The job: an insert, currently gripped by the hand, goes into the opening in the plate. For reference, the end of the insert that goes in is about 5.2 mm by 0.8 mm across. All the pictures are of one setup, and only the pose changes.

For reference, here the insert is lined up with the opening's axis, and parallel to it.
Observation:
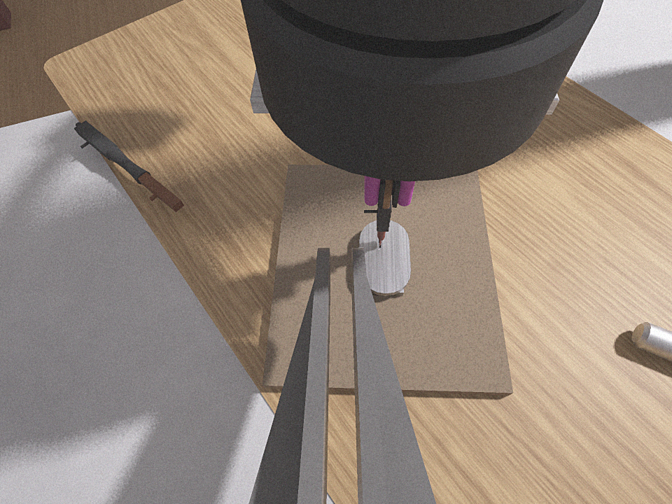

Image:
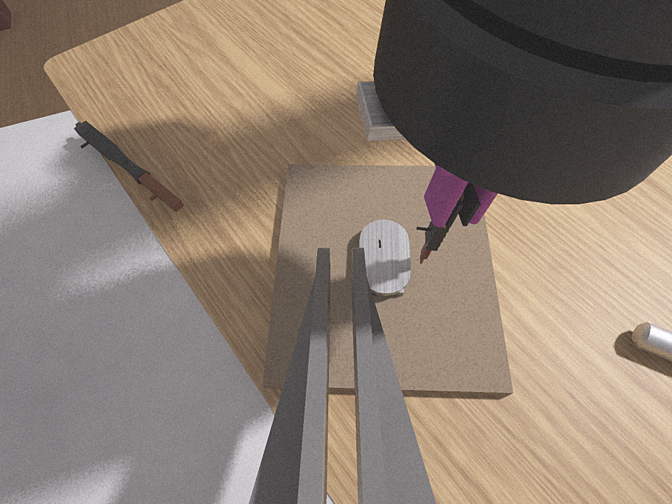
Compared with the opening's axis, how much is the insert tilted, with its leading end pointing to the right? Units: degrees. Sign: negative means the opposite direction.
-6.0

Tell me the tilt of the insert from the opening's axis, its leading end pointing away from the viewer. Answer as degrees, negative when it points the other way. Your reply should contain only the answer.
-3.6

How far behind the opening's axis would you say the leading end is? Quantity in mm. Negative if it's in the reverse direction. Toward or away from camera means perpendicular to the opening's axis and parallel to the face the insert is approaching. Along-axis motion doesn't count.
-5
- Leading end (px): (420, 260)
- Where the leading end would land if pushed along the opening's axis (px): (420, 260)
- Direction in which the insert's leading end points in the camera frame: [-0.09, 0.51, 0.86]

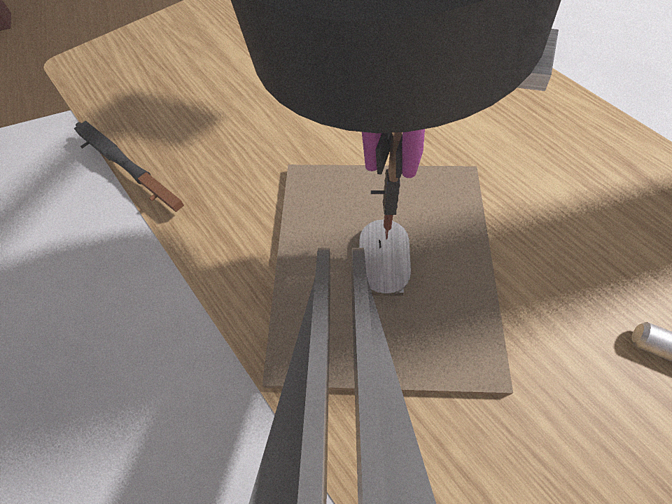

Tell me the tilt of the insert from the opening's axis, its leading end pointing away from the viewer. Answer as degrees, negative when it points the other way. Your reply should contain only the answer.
-15.2

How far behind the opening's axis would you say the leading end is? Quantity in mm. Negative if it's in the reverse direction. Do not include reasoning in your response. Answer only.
-2
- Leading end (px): (386, 236)
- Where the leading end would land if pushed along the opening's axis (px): (384, 247)
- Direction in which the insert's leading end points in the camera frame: [0.01, 0.69, 0.72]

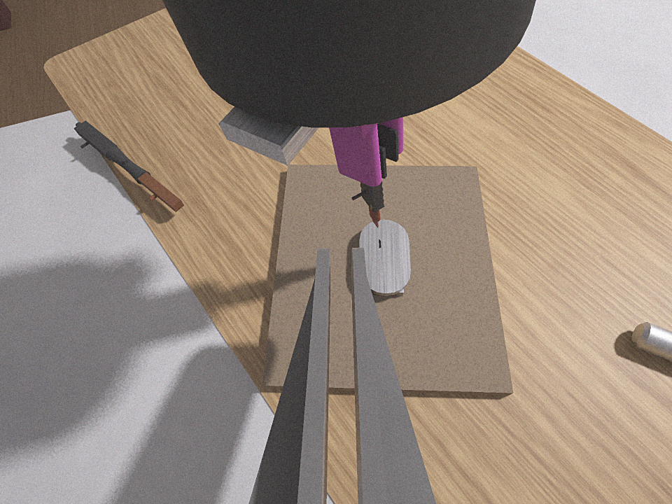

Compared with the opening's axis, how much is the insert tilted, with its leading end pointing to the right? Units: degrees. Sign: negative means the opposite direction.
6.8

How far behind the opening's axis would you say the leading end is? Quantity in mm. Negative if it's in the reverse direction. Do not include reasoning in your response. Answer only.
-3
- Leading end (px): (375, 224)
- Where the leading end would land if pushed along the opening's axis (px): (373, 248)
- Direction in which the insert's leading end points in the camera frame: [0.15, 0.48, 0.87]

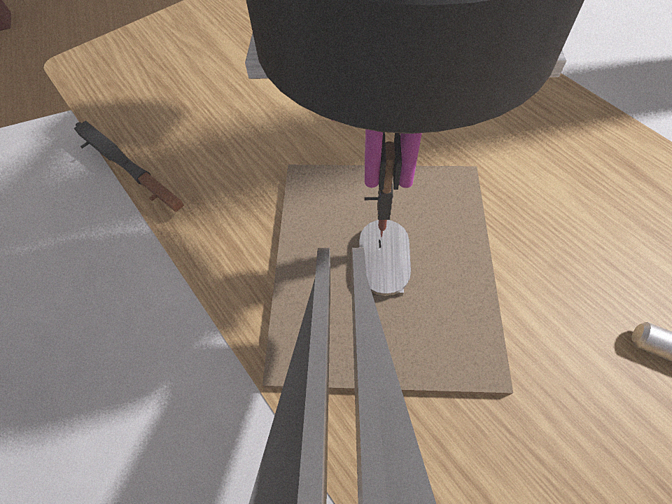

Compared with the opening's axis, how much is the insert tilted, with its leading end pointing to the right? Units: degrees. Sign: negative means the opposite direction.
0.7

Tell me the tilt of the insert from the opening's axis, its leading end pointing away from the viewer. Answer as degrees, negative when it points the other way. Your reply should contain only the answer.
-3.2

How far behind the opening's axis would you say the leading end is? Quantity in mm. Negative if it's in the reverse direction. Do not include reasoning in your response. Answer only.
0
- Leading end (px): (381, 233)
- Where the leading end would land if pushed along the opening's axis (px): (380, 243)
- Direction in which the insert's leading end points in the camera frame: [0.03, 0.53, 0.85]

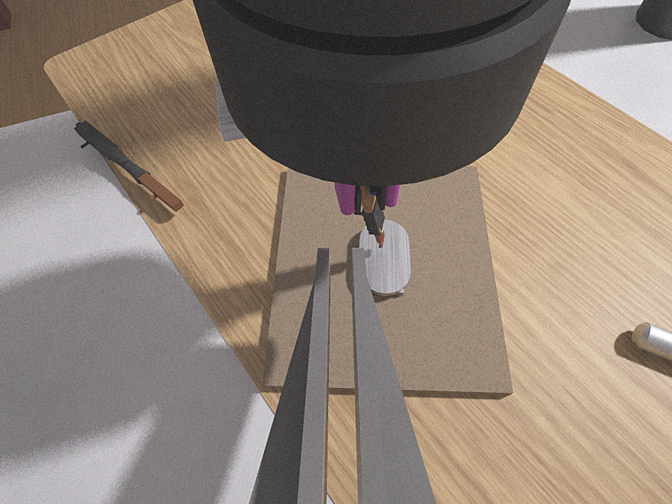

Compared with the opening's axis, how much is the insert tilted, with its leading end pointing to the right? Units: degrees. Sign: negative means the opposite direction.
11.9

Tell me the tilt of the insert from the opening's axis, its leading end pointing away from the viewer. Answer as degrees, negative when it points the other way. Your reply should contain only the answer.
3.2

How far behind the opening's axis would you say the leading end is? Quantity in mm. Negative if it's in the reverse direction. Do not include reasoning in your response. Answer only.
-3
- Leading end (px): (382, 244)
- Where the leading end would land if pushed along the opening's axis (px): (381, 250)
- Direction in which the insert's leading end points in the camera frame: [0.24, 0.45, 0.86]

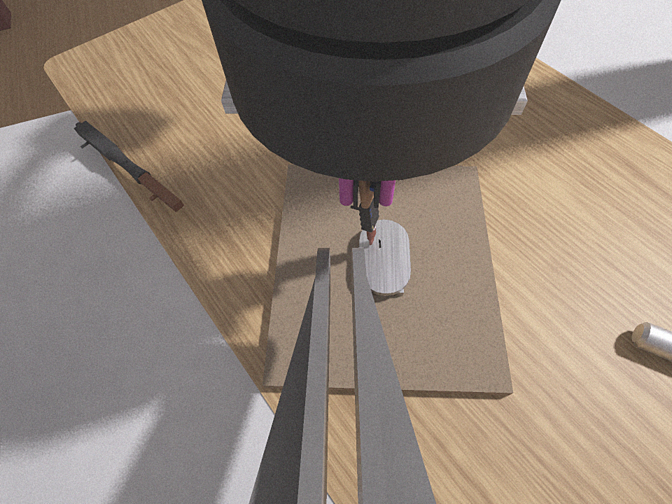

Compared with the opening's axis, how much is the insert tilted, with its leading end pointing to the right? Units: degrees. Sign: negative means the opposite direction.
5.6
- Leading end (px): (372, 242)
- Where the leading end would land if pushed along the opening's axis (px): (372, 243)
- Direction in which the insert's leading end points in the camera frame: [0.12, 0.48, 0.87]
